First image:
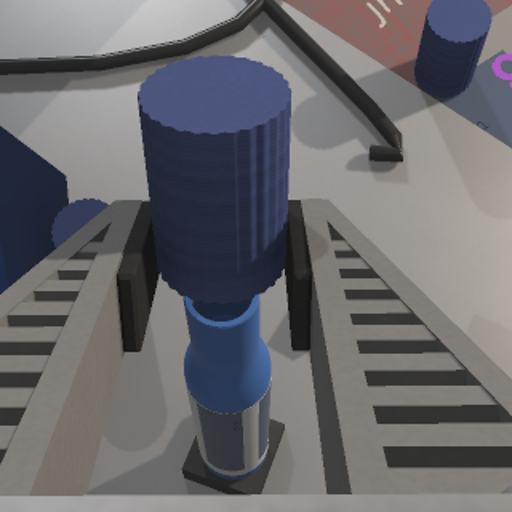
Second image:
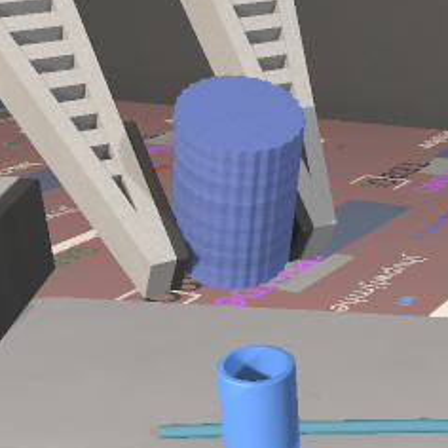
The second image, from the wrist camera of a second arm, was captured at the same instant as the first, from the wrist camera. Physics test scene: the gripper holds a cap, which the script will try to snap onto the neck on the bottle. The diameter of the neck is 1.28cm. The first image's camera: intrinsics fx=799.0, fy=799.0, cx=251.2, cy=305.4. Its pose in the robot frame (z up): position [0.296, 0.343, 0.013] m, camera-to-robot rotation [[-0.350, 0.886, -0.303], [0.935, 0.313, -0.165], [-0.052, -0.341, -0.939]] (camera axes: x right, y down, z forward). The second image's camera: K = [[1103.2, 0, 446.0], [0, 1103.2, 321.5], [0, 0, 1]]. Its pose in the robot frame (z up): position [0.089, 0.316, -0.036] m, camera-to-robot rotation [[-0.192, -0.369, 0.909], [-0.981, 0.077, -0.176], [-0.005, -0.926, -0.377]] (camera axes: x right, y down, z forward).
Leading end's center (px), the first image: (221, 259)
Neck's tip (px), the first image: (221, 293)
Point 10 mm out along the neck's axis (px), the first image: (219, 262)
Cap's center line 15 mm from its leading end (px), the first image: (218, 170)
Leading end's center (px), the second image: (231, 249)
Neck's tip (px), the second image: (256, 363)
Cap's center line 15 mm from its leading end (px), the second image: (236, 174)
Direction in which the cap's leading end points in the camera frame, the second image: [-0.19, 0.69, 0.70]
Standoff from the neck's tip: 19.0 mm
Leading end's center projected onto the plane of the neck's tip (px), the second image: (240, 352)
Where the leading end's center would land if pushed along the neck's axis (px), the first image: (226, 318)

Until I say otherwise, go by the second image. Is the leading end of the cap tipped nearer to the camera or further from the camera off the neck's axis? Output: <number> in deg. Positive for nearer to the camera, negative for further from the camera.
-17

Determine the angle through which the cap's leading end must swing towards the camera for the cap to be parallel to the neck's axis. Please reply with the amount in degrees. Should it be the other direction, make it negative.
+17

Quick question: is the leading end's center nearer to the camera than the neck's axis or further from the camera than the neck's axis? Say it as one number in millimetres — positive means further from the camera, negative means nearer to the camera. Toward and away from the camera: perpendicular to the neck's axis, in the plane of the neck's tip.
+4.1

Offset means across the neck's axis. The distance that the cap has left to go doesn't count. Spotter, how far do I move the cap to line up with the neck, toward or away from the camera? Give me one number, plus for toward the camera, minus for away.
+4.1 mm

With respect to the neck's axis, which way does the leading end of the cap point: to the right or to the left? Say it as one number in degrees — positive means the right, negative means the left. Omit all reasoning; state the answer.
-6

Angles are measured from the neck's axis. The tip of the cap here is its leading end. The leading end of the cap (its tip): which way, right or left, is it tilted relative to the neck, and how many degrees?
Left, 6°

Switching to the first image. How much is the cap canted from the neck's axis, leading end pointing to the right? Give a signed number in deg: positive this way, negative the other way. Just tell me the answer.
-1
